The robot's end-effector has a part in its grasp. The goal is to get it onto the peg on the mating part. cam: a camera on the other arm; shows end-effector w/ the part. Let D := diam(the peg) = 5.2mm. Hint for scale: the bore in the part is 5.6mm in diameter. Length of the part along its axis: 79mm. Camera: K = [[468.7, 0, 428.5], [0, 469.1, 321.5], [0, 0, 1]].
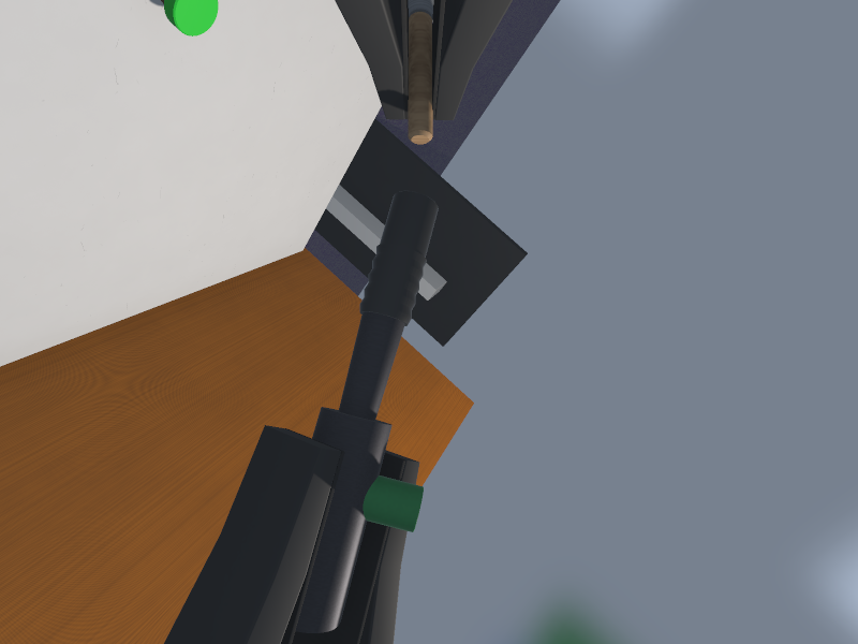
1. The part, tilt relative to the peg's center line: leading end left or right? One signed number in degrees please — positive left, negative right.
-14
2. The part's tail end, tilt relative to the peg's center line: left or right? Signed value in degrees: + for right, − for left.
-14
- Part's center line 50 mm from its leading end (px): (349, 443)
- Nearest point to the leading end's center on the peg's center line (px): (420, 200)
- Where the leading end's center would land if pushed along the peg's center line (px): (416, 141)
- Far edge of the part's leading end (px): (416, 211)
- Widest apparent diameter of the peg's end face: 18 px
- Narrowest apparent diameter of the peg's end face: 9 px
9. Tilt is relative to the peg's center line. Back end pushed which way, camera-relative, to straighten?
Away from the camera.
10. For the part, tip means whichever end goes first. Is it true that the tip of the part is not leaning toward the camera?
Yes
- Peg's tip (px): (420, 139)
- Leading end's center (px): (416, 202)
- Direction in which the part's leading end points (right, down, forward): [0.25, -0.95, 0.19]
